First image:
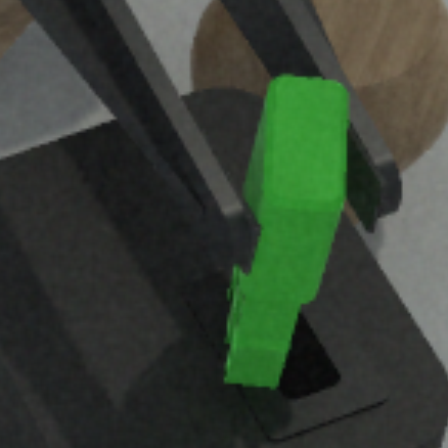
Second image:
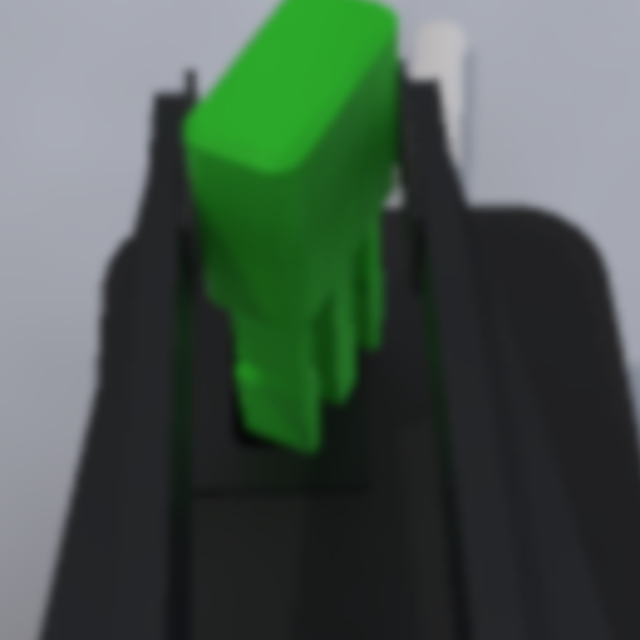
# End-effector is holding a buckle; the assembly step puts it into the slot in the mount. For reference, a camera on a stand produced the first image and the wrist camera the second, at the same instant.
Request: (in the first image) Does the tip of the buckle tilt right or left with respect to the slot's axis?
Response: Left
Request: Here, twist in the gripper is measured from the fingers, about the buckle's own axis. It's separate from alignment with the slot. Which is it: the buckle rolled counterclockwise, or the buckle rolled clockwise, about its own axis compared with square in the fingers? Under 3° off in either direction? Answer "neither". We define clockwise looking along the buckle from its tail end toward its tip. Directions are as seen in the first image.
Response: Clockwise
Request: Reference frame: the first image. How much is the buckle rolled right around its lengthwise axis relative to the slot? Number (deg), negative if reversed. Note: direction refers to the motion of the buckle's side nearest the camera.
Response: -29
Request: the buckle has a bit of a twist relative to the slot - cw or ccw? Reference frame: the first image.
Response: cw
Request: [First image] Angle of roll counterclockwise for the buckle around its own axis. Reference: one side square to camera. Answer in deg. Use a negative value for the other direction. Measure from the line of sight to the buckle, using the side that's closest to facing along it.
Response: 10
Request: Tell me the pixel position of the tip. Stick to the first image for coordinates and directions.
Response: (252, 338)
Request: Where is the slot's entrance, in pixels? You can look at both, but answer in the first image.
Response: (284, 340)
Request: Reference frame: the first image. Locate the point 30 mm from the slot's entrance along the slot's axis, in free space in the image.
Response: (310, 214)
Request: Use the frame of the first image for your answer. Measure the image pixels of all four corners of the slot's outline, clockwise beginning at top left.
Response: (225, 300), (281, 279), (345, 382), (287, 403)
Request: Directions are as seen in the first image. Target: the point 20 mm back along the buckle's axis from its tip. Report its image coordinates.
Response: (275, 256)
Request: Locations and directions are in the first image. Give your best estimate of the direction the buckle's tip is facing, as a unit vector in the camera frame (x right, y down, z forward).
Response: [-0.02, 0.50, 0.87]
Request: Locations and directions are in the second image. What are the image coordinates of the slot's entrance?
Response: (275, 369)
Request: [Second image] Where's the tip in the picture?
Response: (314, 382)
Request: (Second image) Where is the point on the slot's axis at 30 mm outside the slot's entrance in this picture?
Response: (270, 184)
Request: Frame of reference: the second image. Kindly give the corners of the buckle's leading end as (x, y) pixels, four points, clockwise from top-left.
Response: (317, 314), (380, 338), (311, 454), (245, 426)
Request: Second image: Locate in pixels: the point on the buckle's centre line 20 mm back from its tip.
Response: (306, 262)
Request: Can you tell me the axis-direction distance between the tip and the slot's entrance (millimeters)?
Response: 0.3
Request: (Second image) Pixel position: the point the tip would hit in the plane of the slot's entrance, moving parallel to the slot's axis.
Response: (314, 383)
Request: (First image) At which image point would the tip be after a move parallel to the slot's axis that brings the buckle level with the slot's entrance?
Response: (252, 339)
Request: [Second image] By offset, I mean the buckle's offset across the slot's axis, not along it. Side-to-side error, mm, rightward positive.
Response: 4.2 mm
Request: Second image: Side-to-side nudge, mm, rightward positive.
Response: -4.2 mm
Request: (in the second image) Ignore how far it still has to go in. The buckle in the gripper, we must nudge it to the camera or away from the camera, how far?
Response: Away from the camera, 1.9 mm.
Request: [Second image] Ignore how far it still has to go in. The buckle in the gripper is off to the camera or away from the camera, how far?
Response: To the camera, 1.9 mm.
